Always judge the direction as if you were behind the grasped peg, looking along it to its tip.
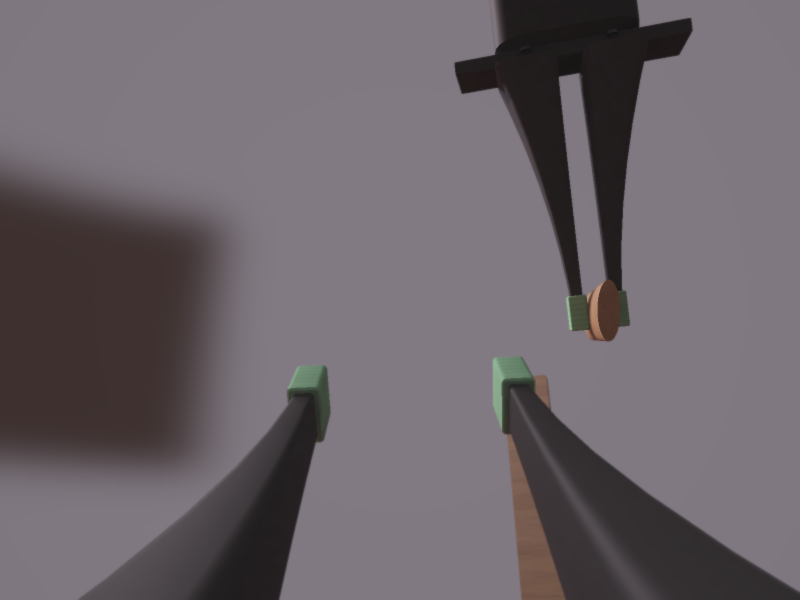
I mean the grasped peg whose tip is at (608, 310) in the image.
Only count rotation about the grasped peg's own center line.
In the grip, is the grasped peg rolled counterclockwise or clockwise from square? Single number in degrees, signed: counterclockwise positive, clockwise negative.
+6

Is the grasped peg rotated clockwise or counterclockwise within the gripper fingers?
Counterclockwise
